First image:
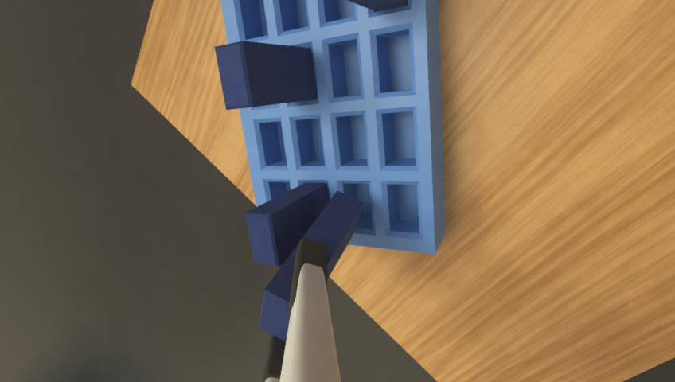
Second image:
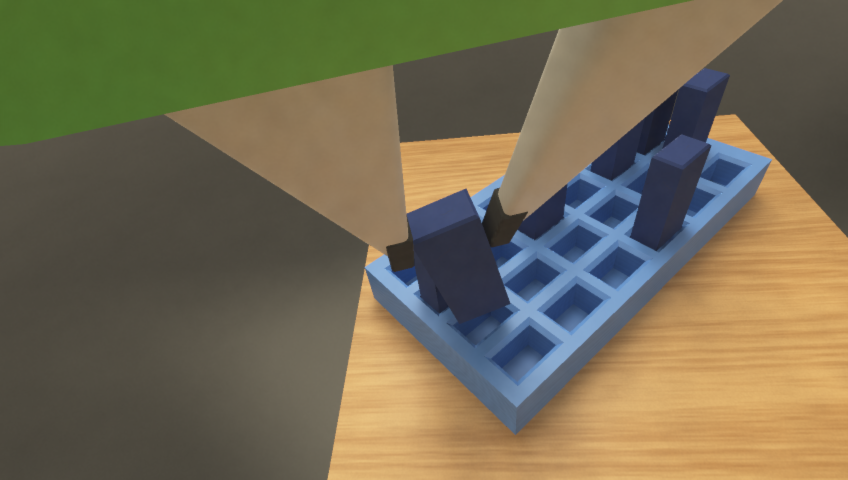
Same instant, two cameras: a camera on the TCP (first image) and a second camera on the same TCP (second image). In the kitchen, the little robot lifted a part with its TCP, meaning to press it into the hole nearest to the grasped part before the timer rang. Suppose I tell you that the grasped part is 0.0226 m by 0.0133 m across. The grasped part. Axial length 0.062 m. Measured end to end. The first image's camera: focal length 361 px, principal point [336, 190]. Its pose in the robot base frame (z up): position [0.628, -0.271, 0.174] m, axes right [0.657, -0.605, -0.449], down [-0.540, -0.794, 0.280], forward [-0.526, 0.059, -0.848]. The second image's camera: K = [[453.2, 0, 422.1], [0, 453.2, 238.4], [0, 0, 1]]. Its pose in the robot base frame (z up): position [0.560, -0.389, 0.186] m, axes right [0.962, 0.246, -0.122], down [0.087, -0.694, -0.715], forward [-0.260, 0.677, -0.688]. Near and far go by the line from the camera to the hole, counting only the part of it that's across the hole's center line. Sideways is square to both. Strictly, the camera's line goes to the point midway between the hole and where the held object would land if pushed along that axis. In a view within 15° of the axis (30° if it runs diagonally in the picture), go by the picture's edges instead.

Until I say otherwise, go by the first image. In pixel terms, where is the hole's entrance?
[356, 207]
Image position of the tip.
[345, 213]
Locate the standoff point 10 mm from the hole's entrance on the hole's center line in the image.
[347, 214]
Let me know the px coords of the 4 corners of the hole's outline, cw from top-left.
[340, 184], [367, 184], [371, 231], [345, 229]
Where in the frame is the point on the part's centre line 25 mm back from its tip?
[323, 248]
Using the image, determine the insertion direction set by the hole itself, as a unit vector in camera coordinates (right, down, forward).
[0.45, -0.28, 0.85]
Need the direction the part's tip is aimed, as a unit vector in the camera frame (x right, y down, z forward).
[0.39, -0.52, 0.76]
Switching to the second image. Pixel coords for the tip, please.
[480, 301]
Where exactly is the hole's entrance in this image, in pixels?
[483, 316]
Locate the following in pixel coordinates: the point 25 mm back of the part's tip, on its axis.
[466, 272]
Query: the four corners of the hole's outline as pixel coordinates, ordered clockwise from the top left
[452, 322], [490, 292], [513, 310], [475, 342]
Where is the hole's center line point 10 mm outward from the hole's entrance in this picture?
[482, 302]
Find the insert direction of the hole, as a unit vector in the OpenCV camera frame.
[0.12, 0.72, 0.69]
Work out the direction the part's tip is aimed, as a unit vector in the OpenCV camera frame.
[0.31, 0.55, 0.78]
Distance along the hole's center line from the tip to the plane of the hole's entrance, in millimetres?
9 mm
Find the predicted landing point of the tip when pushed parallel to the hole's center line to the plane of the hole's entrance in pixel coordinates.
[480, 314]
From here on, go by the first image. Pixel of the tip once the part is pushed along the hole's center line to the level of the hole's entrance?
[353, 207]
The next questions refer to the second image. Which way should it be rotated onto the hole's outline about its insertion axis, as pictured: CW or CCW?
CCW
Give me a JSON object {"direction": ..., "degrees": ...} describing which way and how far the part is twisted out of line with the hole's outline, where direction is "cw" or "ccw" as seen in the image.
{"direction": "cw", "degrees": 27}
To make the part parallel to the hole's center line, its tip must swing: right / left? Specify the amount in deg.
10 degrees left
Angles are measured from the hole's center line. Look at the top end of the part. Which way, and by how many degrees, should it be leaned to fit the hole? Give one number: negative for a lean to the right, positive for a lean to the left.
-10°
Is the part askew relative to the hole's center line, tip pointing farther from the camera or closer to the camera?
Farther
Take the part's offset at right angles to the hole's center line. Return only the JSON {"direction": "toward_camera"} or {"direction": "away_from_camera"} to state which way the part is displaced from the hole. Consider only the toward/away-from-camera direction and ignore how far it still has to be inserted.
{"direction": "away_from_camera"}
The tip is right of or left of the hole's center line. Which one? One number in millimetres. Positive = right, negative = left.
-1
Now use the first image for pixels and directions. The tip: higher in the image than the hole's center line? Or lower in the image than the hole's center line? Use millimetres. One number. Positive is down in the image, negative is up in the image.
-1
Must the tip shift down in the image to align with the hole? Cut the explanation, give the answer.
Yes
